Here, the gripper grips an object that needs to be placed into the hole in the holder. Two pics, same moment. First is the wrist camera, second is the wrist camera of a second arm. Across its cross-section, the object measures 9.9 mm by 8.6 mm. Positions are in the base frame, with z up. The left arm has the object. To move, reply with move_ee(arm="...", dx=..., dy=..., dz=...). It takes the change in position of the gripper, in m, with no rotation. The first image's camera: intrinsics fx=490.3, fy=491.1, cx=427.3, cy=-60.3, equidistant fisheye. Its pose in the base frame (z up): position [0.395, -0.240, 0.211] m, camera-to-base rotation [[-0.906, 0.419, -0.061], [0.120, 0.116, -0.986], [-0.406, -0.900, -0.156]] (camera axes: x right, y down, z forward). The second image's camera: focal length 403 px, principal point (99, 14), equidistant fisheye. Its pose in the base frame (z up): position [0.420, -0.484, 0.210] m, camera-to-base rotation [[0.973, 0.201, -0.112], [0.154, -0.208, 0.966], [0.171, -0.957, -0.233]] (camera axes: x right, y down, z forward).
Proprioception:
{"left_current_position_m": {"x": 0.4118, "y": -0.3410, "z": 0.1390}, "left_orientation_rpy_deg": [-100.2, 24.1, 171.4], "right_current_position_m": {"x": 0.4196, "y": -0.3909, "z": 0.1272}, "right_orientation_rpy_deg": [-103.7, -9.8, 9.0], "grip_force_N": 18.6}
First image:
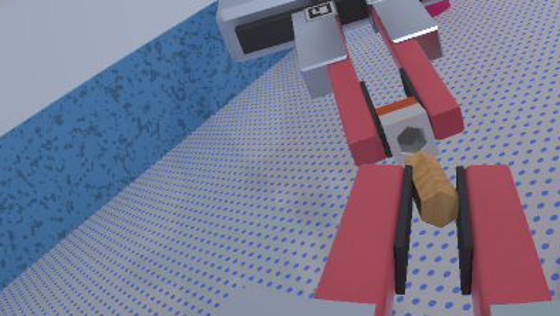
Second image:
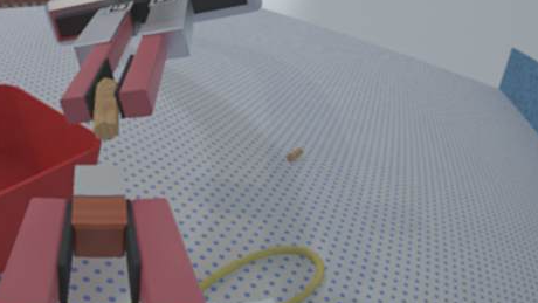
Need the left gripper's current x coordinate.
0.4118 m

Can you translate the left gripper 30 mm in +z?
move_ee(arm="left", dx=0.0000, dy=0.0000, dz=0.0300)
